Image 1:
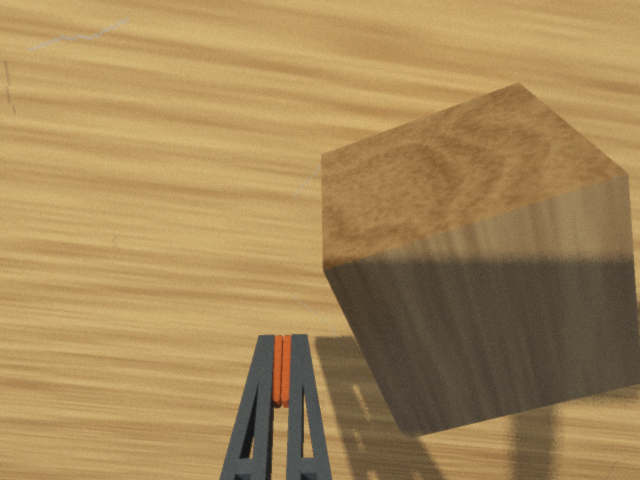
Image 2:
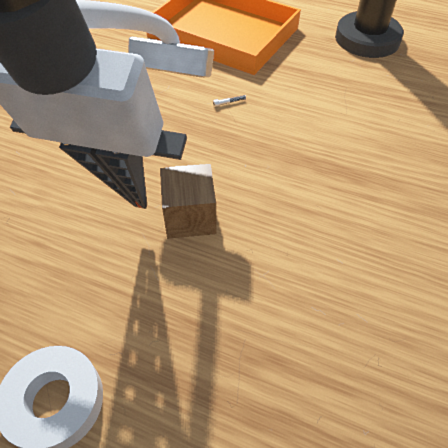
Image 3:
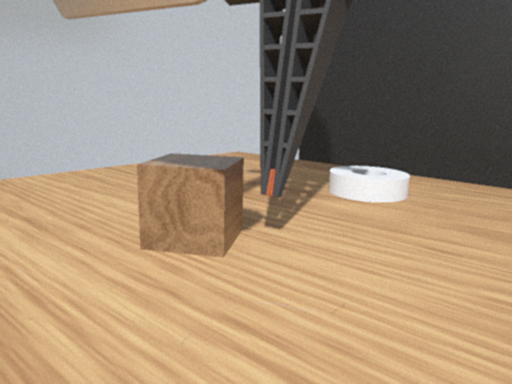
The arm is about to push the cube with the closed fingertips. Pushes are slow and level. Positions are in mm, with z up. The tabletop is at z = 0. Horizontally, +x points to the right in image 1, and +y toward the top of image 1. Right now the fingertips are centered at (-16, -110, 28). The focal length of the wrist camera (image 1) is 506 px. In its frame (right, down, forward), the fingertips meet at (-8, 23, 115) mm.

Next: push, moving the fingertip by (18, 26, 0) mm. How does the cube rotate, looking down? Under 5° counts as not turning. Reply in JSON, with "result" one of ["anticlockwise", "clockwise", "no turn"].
{"result": "clockwise"}

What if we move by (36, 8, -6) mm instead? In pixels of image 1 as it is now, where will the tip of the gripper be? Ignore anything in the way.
(439, 293)

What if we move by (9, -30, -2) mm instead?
(324, 417)

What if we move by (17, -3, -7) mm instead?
(357, 325)
